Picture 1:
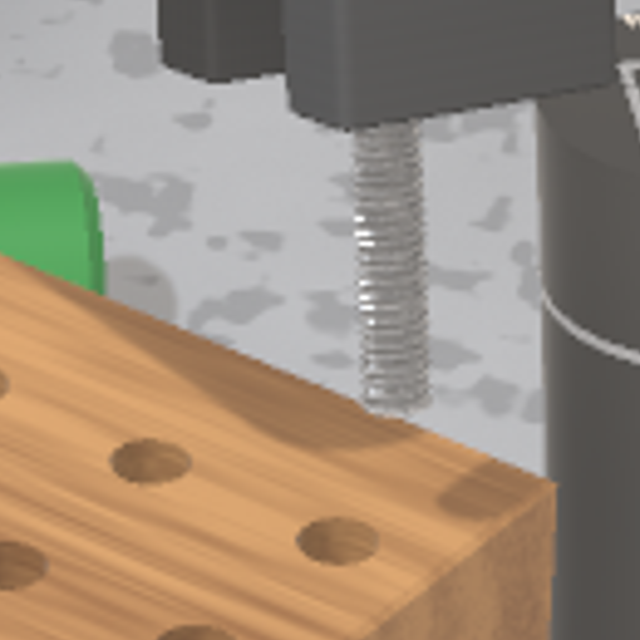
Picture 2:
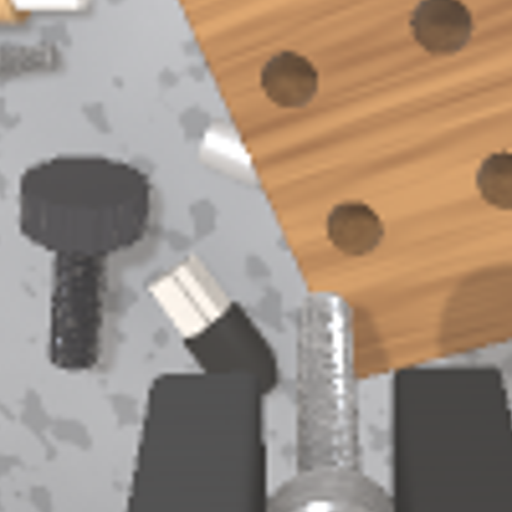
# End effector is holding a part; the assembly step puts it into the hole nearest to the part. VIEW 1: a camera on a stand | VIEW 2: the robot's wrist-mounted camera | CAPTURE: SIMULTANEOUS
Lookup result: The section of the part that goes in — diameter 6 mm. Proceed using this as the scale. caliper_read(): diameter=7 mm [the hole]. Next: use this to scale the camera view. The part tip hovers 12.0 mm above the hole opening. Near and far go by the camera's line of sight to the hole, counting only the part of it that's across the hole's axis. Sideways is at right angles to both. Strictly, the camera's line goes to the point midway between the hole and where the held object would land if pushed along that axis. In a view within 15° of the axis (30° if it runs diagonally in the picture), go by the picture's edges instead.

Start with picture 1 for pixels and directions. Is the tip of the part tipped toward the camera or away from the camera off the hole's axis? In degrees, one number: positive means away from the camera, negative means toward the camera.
-17

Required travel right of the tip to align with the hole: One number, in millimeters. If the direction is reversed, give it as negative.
-4

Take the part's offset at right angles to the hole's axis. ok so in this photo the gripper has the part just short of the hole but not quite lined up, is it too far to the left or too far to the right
too far to the right

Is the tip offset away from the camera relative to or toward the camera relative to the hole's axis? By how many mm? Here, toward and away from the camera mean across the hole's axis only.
2 mm away

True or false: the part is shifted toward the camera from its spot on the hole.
False
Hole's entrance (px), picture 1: [338, 541]
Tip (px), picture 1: [396, 407]
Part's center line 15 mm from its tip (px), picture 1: [390, 231]
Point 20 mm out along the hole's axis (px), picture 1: [344, 338]
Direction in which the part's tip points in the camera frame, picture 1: [0.02, 0.96, 0.27]
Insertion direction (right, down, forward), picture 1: [-0.07, 0.85, 0.53]
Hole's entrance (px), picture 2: [354, 228]
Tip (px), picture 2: [324, 312]
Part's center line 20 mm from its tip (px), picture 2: [327, 429]
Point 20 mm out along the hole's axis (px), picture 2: [306, 305]
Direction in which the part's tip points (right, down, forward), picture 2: [-0.01, -0.35, 0.94]
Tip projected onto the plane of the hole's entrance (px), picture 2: [351, 266]
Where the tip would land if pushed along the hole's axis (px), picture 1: [392, 527]

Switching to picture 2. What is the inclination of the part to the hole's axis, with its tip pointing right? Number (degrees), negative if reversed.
-17
